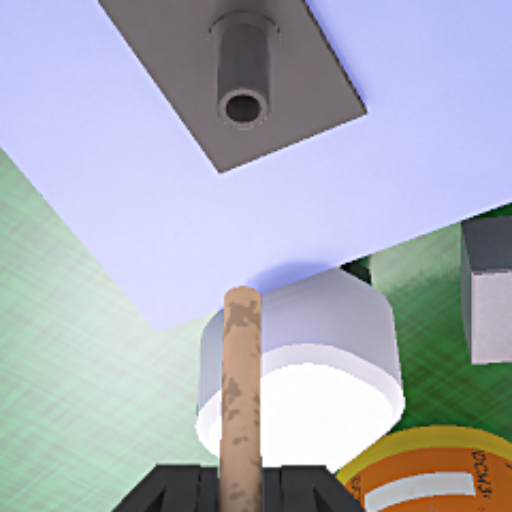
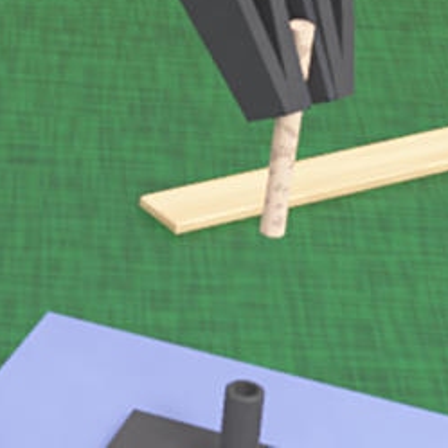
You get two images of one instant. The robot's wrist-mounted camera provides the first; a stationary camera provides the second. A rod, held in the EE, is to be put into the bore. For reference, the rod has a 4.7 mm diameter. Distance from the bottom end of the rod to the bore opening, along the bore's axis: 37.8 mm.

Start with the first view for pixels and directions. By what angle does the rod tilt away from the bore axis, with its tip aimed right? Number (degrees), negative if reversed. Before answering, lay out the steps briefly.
Tip at (242, 298)
30 mm back along its center line: (240, 508)
If it were straight, that would be at (239, 501)
The difference has a component of 0.4 px right
At about 9.34 px/mm, that's 0.4 / 9.34 = 0.0 mm
Its back end leans asin(0.0 / 30) = 0° that way
So: 0

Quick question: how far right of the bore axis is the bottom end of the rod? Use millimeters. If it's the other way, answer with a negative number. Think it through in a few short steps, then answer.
Tip at (242, 298), bore at (243, 108)
Gap along the axis ≈ 37.8 mm
Pushed straight in, it lands at (244, 121)
Its miss has a component of 1.8 px right
Scale that way ≈ 6.5 px/mm
Offset = 1.8 / 6.5 = 0.3 mm
So: 0.3

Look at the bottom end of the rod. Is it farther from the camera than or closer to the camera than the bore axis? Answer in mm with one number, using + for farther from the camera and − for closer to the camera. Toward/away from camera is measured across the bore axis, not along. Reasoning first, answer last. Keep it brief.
The first view: tip at (242, 298), bore at (243, 108)
The second view: tip at (272, 230), bore at (245, 389)
Let g be the gap along the axis, d the offset away from the first view's camera, and s the offset to the right in the first view
s ≈ 0.3 mm
In the first view it looks 24.2 mm out along the axis: 0.59 g + 0.81 d = 24.2
In the second view it looks 31.6 mm out along the axis: 0.86 g - 0.35 d + 0.38 s = 31.6
Solving: g = 37.6 mm, d = 2.5 mm
So: 2.5

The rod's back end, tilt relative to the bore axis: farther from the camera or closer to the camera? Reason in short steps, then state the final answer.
Tip at (242, 298)
30 mm back along its center line: (240, 508)
If it were straight, that would be at (239, 501)
The difference has a component of 6.4 px farther from the camera
At about 5.49 px/mm, that's 6.4 / 5.49 = 1.2 mm
Its back end leans asin(1.2 / 30) = 2° that way, so its tip points closer to the camera
So: farther
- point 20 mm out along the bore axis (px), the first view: (241, 193)
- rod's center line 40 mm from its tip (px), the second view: (298, 50)
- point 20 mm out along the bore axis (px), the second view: (254, 304)
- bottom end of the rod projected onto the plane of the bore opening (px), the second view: (254, 394)
